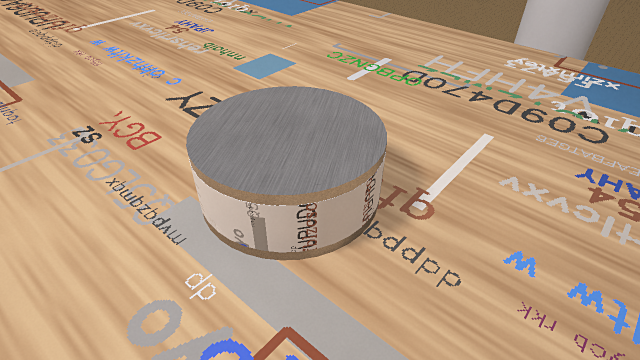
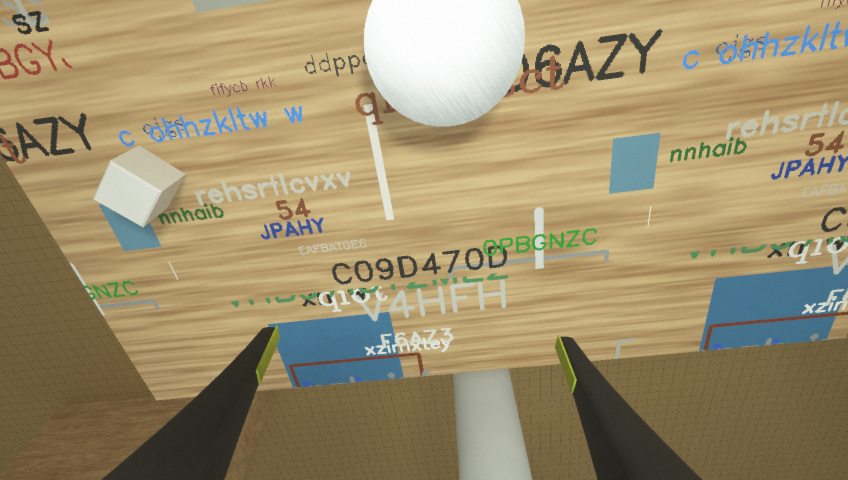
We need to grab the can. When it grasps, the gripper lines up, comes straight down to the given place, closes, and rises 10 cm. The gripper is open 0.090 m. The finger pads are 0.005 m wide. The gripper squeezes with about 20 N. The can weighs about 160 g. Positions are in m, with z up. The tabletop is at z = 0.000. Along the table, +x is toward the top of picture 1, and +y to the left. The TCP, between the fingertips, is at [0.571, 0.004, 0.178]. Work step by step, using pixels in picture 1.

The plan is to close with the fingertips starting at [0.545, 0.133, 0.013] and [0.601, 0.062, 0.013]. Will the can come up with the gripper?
Open fingertips: [156, 152] and [302, 99]
Their height above the table: 0.013 m
Way in: clear.
Between the pads: nothing. They close 0.007 m to the side of it.
Answer: No.
